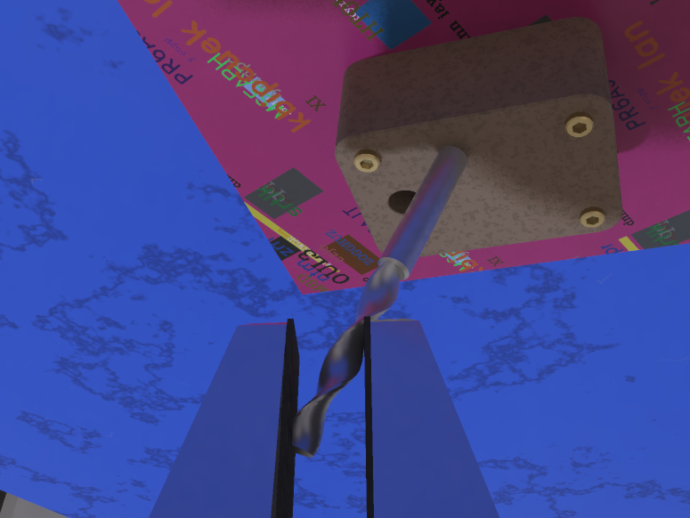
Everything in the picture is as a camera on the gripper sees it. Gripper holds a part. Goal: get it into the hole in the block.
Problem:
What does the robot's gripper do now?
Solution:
Tilt the part's tail end 20.9° right, pivoting on its leading end. Shift the part 8.3 mm left and 13.3 mm away from the camera. Then push it straight in.
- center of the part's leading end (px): (454, 155)
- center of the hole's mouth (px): (406, 203)
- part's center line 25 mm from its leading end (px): (395, 264)
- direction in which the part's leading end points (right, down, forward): [0.40, -0.76, 0.51]
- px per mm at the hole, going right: 5.5
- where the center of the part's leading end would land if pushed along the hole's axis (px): (454, 151)
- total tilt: 21.0°
